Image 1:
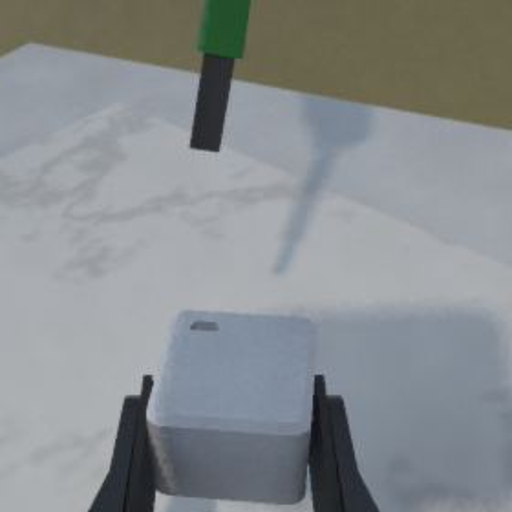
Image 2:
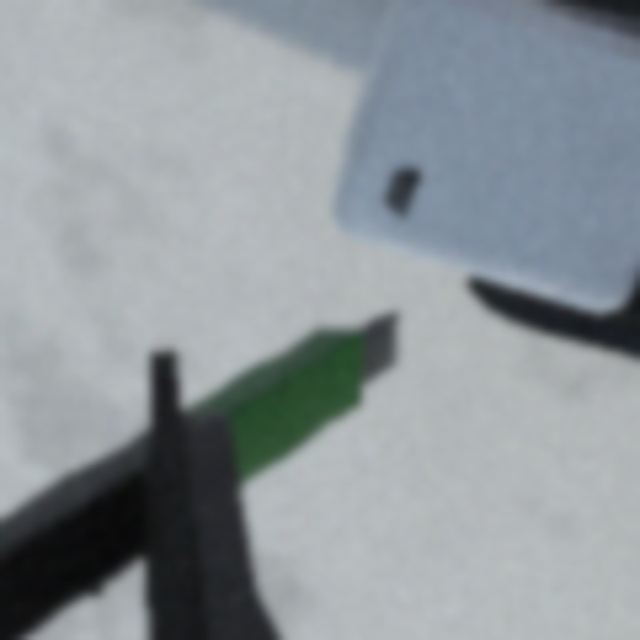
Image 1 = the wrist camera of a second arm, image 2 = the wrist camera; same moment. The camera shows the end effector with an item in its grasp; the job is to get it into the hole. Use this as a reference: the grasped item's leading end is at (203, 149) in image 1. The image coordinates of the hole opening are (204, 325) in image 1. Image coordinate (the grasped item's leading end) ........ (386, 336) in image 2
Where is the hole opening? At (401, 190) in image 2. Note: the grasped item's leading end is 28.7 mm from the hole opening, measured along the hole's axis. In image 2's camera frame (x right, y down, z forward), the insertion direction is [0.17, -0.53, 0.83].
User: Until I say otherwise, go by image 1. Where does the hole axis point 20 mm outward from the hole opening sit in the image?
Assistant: (199, 209)
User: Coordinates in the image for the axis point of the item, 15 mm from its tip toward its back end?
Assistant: (223, 20)
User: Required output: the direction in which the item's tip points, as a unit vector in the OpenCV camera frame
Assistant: [-0.18, 0.86, 0.48]
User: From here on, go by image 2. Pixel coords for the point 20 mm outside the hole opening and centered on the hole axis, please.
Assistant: (388, 294)
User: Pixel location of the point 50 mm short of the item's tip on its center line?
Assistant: (116, 510)
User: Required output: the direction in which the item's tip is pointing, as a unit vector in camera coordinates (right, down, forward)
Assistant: [0.42, -0.29, 0.86]
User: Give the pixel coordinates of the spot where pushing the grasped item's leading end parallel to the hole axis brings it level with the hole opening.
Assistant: (405, 182)
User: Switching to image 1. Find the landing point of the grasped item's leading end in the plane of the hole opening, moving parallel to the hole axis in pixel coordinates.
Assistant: (209, 326)
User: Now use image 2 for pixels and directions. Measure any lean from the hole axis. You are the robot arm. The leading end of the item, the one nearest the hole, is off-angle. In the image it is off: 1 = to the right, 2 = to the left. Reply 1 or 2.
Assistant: 1
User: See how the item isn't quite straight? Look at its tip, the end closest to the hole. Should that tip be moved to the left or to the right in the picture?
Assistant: Left
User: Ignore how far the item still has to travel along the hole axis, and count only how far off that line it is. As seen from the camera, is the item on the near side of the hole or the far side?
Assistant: near
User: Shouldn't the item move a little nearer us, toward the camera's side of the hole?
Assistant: No
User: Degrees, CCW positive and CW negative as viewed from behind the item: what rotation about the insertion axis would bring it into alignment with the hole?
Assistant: -19.8°
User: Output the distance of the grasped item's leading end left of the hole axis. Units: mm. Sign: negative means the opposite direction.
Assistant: -0.2
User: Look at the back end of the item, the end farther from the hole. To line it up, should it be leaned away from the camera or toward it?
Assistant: Away
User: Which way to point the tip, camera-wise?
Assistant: Toward the camera.
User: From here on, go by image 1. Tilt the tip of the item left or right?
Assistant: Right
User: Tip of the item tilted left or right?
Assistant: Left
